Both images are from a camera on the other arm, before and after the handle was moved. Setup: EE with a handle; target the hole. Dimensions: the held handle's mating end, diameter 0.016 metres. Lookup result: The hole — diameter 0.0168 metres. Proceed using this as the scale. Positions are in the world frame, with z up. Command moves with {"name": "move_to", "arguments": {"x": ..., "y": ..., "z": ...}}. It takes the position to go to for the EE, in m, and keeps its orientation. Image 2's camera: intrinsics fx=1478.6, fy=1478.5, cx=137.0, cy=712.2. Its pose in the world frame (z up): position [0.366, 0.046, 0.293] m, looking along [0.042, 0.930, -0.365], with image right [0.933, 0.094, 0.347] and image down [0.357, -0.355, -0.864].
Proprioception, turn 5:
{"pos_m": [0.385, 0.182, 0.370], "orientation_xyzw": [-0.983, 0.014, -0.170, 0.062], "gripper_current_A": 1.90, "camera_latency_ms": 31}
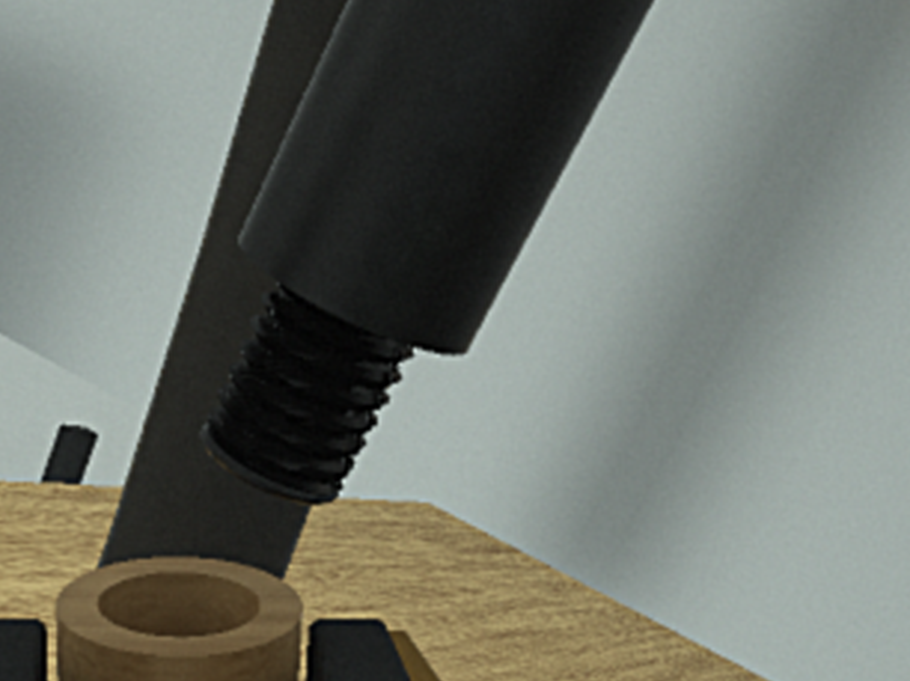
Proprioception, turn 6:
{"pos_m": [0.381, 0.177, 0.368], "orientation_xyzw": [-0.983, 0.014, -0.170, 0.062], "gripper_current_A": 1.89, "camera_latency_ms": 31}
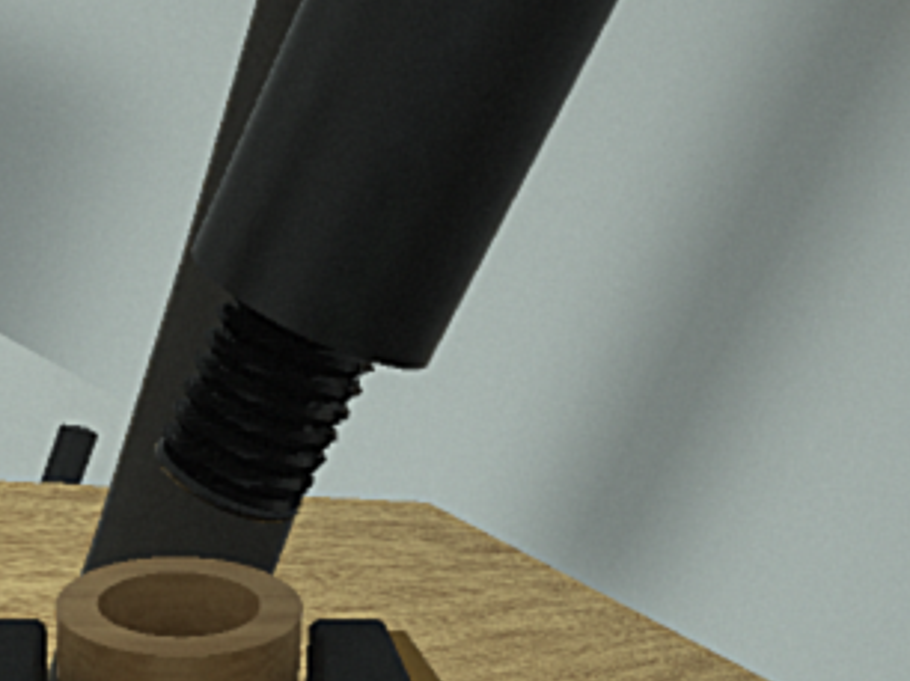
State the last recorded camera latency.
31 ms
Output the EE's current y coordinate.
0.177
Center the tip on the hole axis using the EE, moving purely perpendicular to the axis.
{"name": "move_to", "arguments": {"x": 0.377, "y": 0.176, "z": 0.366}}
